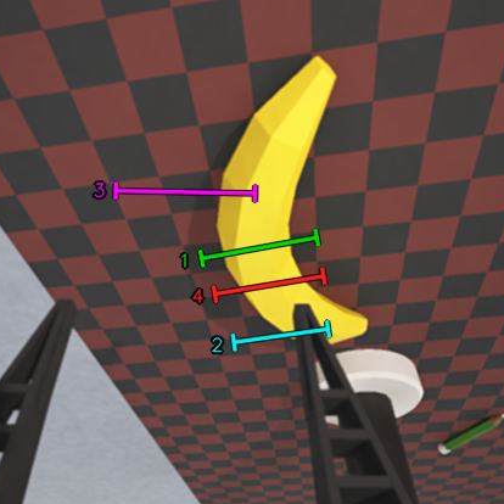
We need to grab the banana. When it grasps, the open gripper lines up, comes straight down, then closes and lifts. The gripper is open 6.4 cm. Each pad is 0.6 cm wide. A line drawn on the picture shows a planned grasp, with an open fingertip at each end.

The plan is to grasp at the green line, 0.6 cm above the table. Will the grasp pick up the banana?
Yes
